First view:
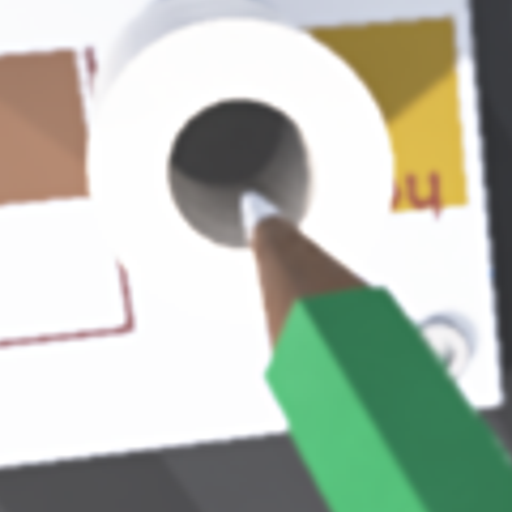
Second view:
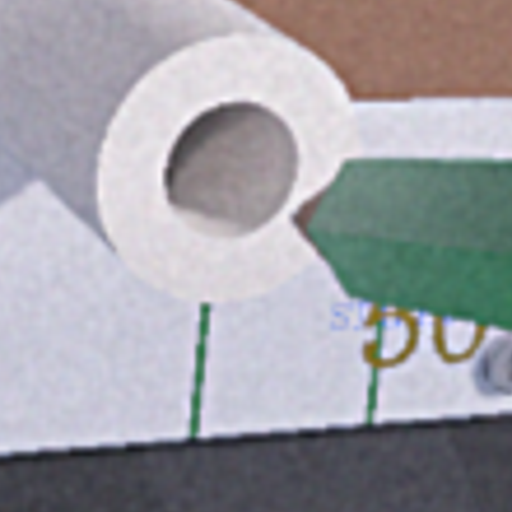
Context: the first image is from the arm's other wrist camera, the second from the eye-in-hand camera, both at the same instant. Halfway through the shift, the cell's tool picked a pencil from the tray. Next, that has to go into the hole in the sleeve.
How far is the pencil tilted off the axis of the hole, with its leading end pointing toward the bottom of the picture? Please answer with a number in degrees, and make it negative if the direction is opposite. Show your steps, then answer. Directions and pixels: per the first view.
Leading end at (250, 200)
30 mm back along its center line: (406, 455)
If it were straight, that would be at (295, 298)
The difference has a component of 171.5 px toward the bottom of the picture
At about 20.61 px/mm, that's 171.5 / 20.61 = 8.3 mm
Its back end leans asin(8.3 / 30) = 16° that way, so its leading end points toward the top of the picture
=> -16

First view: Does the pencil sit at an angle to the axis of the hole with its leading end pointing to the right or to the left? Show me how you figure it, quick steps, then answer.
Leading end at (250, 200)
30 mm back along its center line: (406, 455)
If it were straight, that would be at (295, 298)
The difference has a component of 106.5 px to the right
At about 21.09 px/mm, that's 106.5 / 21.09 = 5.0 mm
Its back end leans asin(5.0 / 30) = 10° that way, so its leading end points to the left
=> left

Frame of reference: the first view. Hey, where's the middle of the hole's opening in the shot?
(243, 175)

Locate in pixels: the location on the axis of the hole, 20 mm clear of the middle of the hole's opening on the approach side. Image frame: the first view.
(267, 225)

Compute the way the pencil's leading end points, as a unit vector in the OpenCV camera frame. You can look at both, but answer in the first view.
[-0.39, -0.57, 0.73]

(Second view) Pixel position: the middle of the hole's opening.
(232, 170)

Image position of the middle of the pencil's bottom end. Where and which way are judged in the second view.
(294, 216)

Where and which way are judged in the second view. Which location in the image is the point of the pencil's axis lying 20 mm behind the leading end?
(384, 226)

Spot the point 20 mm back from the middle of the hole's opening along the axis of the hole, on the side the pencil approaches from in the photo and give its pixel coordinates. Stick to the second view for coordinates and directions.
(351, 266)

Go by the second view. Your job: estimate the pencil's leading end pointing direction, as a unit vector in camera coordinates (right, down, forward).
[-0.35, 0.00, 0.94]

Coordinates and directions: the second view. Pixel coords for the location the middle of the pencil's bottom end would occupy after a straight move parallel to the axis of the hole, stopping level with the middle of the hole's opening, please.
(235, 169)

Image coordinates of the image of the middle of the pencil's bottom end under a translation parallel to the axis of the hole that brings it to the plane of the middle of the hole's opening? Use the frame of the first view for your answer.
(239, 176)

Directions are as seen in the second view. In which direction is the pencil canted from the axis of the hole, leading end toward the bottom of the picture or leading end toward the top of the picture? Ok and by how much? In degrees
18 degrees down
